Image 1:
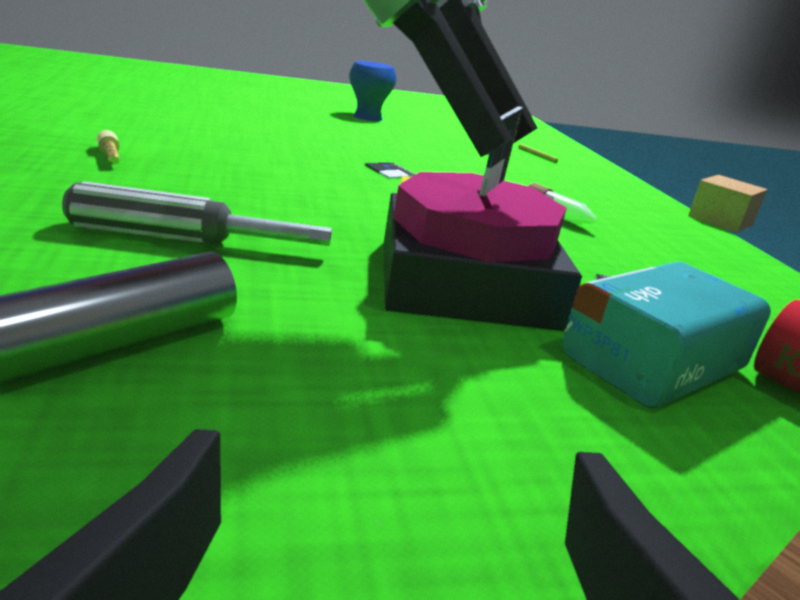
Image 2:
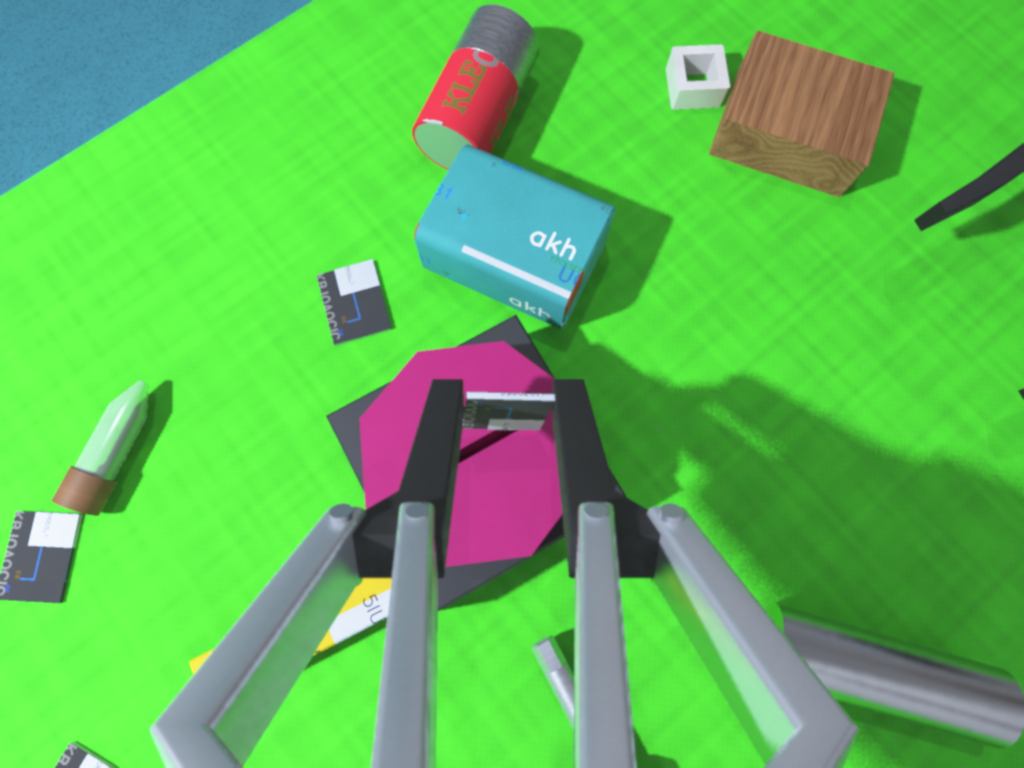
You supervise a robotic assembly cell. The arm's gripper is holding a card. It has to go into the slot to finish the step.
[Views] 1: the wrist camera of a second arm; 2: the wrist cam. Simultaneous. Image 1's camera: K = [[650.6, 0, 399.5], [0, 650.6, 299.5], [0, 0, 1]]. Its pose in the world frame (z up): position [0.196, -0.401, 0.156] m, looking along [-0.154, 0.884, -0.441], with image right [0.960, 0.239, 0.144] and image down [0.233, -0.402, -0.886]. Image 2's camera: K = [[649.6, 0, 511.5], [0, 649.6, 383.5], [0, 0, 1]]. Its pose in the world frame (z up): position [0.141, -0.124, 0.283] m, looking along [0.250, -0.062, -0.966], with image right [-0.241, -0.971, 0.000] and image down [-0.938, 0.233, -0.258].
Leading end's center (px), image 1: (492, 187)
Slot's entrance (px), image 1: (485, 199)
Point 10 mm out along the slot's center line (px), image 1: (489, 177)
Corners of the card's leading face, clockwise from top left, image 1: (479, 194), (500, 178), (504, 180), (483, 196)
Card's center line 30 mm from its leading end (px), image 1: (509, 117)
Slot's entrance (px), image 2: (484, 442)
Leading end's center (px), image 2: (501, 426)
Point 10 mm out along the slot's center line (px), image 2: (483, 436)
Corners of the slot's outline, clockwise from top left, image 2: (446, 456), (516, 418), (522, 428), (452, 467)
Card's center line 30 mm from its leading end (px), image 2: (510, 398)
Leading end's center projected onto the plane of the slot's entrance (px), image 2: (501, 431)
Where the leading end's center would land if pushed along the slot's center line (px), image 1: (488, 204)
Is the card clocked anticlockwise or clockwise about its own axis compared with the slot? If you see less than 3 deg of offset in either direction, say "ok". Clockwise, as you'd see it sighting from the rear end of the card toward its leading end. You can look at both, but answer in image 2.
Clockwise
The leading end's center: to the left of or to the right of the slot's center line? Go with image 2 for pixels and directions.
Right
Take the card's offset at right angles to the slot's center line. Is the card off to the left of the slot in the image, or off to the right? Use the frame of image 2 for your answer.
It's off to the right.
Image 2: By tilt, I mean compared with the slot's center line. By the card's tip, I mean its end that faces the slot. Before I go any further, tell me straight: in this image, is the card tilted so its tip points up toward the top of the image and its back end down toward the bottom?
No
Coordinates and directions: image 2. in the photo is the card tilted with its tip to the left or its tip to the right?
left
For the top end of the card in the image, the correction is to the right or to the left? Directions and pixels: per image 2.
left
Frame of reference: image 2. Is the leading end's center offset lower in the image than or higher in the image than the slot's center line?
Higher
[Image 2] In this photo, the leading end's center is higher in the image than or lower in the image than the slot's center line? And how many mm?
Higher, 3.7 mm
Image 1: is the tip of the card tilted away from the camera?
yes
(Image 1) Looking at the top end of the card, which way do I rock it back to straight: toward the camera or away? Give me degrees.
Away from the camera, 6°
